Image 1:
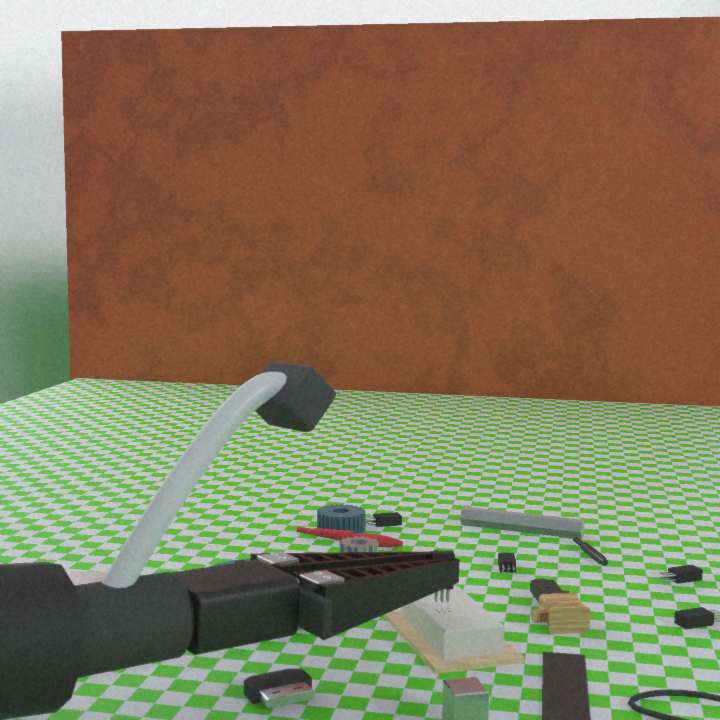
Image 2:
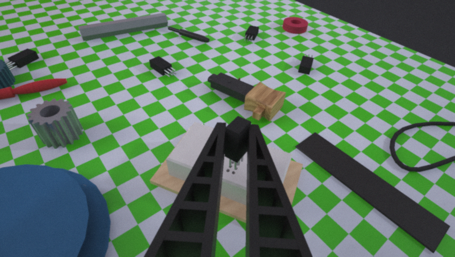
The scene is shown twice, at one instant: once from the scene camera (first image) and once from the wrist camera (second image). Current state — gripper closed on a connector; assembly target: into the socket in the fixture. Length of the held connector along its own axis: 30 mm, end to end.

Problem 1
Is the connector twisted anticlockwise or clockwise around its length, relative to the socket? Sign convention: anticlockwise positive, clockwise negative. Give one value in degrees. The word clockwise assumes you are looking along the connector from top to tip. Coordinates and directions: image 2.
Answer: -12
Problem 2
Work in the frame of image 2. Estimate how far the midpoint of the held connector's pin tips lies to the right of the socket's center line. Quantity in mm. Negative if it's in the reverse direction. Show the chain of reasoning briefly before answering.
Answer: Tip at (236, 163), socket at (233, 167)
Gap along the axis ≈ 6.8 mm
Pushed straight in, it lands at (235, 170)
Its miss has a component of 2.6 px to the right
Scale that way ≈ 1.69 px/mm
Offset = 2.6 / 1.69 = 1.5 mm
=> 1.5
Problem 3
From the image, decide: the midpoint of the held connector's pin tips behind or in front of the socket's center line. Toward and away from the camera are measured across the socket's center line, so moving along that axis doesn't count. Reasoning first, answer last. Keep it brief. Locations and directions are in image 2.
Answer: Image 2: tip at (236, 163), socket at (233, 167)
Image 1: tip at (441, 601), socket at (442, 610)
Let g be the gap along the axis, d the offset away from image 2's camera, and s the offset to the right in image 2
s ≈ 1.5 mm
In image 2 it looks 2.3 mm out along the axis: 0.6 g + 0.8 d - 0.01 s = 2.3
In image 1 it looks 5.4 mm out along the axis: 0.93 g + 0.23 d - 0.27 s = 5.4
Solving: g = 6.8 mm, d = -2.2 mm
=> in front
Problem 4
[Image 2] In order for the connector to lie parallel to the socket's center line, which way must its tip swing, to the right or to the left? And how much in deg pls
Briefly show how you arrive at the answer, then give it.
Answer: Tip at (236, 163)
20 mm back along its center line: (237, 138)
If it were straight, that would be at (238, 139)
The difference has a component of 1.1 px to the left
At about 1.92 px/mm, that's 1.1 / 1.92 = 0.6 mm
Its top leans asin(0.6 / 20) = 2° that way, so its tip points to the right
=> left, 2°
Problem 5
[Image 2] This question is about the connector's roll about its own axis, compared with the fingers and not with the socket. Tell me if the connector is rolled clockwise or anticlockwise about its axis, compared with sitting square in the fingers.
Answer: clockwise
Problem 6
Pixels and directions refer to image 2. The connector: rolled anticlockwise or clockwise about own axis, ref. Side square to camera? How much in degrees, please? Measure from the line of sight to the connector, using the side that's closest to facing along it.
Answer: clockwise, 31°
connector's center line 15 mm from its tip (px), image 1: (442, 576)
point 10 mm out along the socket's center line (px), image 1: (443, 594)
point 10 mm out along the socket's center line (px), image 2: (234, 156)
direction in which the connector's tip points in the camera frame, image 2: [-0.02, 0.75, 0.66]
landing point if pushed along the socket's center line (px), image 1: (441, 612)
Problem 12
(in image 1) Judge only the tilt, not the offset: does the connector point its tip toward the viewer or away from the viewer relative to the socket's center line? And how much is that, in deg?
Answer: toward, 3°
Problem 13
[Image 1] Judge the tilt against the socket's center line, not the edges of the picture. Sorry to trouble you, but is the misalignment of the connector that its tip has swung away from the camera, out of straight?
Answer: No
